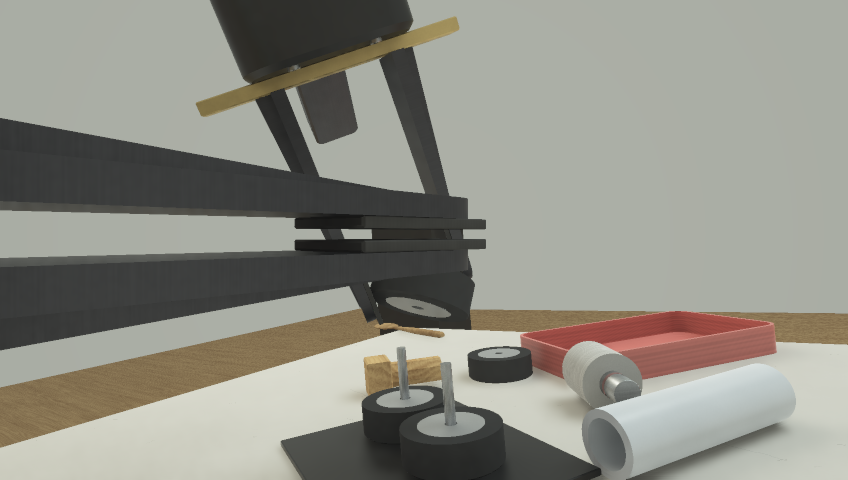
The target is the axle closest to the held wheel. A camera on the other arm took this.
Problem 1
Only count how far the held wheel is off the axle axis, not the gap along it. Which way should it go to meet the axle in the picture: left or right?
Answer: Right
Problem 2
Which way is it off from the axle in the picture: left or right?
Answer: Left
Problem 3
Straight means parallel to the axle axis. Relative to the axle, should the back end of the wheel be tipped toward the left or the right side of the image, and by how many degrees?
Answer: Toward the left side, 18 degrees
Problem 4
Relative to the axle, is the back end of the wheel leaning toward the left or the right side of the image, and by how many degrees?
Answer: Toward the right side, 18 degrees
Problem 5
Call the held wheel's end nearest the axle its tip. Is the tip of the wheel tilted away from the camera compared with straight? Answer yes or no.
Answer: no
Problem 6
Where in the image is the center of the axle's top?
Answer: (445, 363)
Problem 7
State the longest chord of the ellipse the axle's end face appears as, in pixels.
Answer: 11
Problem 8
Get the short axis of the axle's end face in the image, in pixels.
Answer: 3
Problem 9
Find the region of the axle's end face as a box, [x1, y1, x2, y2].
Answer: [440, 361, 451, 364]
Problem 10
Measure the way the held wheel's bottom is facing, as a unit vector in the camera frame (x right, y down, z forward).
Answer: [-0.22, 0.91, -0.34]
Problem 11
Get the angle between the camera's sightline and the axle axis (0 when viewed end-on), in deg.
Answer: 77
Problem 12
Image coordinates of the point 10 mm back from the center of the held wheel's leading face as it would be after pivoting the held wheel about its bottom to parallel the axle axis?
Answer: (416, 287)
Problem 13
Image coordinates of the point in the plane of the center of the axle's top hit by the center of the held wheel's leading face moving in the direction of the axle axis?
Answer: (422, 364)
